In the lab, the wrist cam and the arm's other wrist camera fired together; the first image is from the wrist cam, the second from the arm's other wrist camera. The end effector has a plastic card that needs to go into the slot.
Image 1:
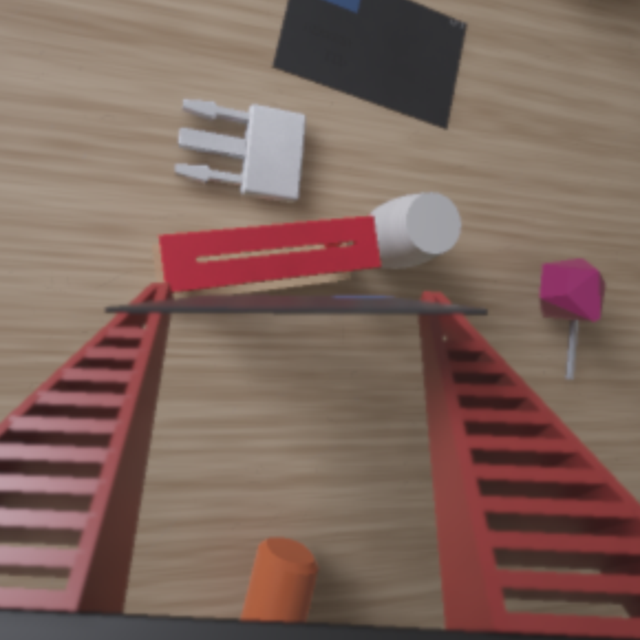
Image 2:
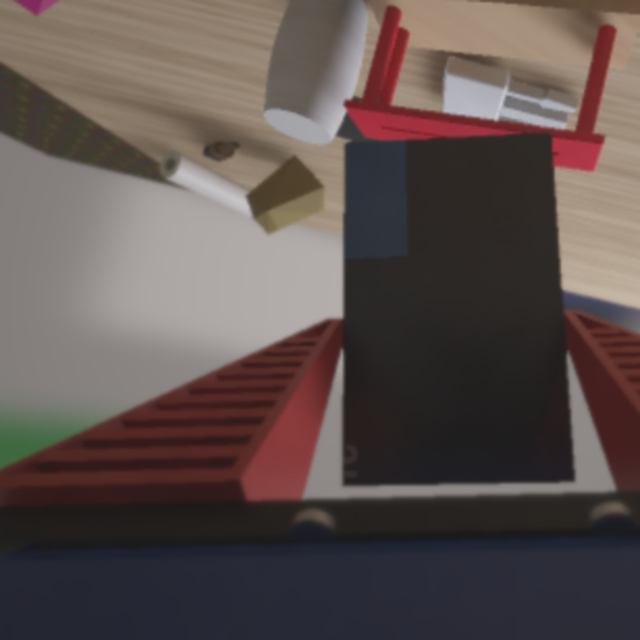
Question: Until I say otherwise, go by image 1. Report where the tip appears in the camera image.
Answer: (295, 296)
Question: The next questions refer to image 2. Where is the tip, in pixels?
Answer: (446, 137)
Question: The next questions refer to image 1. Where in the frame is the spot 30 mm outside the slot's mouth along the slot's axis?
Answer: (306, 237)
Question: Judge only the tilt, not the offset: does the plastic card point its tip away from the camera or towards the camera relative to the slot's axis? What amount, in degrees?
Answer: 16° away
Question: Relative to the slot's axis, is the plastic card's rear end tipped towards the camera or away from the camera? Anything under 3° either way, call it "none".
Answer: towards
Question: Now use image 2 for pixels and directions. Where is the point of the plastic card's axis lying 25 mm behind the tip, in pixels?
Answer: (449, 230)
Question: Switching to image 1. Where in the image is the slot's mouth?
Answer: (280, 250)
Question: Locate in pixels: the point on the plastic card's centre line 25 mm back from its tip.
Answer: (295, 298)
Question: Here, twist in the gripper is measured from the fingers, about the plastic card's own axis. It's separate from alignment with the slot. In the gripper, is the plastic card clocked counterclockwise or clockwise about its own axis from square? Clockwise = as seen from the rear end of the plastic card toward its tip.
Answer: counterclockwise
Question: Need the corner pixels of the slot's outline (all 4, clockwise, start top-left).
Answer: (199, 256), (353, 240), (354, 245), (199, 261)
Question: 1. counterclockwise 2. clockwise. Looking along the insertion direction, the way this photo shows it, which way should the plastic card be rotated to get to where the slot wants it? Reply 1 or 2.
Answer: 1
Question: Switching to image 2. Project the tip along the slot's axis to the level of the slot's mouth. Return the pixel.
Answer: (453, 110)
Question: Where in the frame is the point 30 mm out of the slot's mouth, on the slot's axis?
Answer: (441, 237)
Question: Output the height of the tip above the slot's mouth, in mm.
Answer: 7.4
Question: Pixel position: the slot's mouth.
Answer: (465, 140)
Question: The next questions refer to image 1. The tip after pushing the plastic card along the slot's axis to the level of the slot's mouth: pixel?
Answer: (289, 297)
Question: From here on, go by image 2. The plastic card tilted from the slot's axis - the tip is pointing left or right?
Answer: left
